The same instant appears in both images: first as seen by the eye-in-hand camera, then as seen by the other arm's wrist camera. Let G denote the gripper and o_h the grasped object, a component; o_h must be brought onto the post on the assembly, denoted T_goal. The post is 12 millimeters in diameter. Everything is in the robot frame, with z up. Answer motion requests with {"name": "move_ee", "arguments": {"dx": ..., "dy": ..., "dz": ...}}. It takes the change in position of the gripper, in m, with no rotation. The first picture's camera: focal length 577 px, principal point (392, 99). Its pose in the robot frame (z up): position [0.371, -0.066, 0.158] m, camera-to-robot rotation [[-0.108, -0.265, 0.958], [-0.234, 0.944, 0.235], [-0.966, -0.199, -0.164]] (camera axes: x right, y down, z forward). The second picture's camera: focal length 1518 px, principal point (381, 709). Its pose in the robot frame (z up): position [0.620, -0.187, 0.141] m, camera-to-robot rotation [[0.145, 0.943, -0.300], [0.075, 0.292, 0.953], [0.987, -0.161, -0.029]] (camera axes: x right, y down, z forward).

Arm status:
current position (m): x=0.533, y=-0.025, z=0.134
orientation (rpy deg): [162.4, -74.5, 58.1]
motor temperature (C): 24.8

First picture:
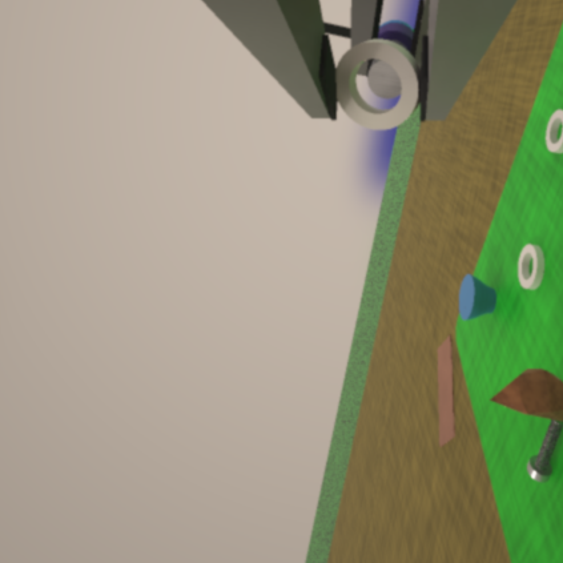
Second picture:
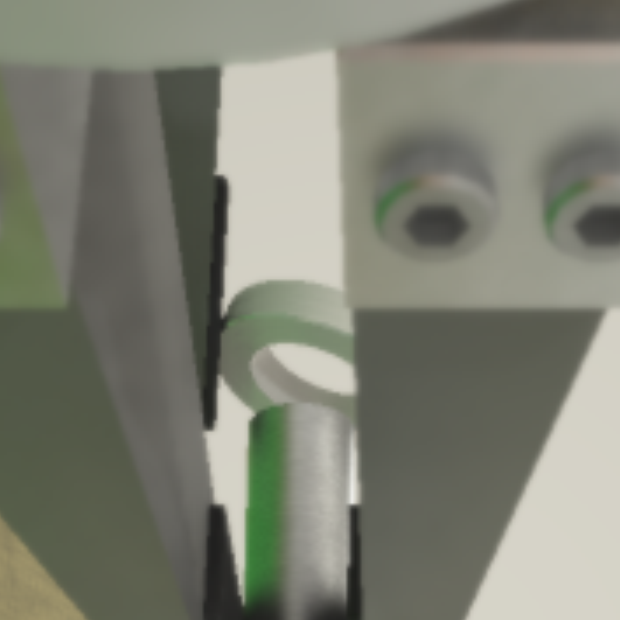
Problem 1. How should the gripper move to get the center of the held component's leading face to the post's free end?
{"name": "move_ee", "arguments": {"dx": 0.005, "dy": 0.000, "dz": -0.002}}
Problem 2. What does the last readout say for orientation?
[162.4, -74.5, 58.1]
